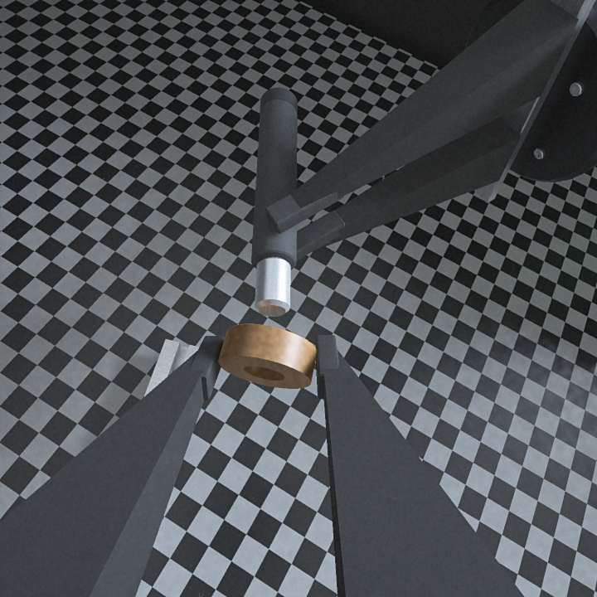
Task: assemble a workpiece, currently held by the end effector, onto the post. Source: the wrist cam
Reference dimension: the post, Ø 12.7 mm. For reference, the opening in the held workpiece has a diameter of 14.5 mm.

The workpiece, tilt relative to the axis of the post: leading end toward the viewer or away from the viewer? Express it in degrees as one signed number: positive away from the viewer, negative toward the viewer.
-1.2
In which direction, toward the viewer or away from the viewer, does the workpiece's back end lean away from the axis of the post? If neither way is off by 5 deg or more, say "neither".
neither
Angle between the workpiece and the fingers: 44.4 deg
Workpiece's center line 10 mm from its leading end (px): x=265, y=370
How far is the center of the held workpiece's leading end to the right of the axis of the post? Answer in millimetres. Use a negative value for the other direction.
+0.2
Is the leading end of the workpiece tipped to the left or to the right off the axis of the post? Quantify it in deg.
11.5 deg right
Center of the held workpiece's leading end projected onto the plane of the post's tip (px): x=272, y=316
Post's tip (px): x=272, y=311
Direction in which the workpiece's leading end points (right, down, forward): [0.19, -0.88, 0.44]
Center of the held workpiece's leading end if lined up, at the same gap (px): x=271, y=338
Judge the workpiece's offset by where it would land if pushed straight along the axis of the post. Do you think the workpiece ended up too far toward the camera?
No
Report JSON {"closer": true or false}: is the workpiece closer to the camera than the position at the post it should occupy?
{"closer": false}
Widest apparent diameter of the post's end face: 27 px
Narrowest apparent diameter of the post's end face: 11 px
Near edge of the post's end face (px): x=272, y=305
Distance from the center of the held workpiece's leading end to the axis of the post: 4.9 mm
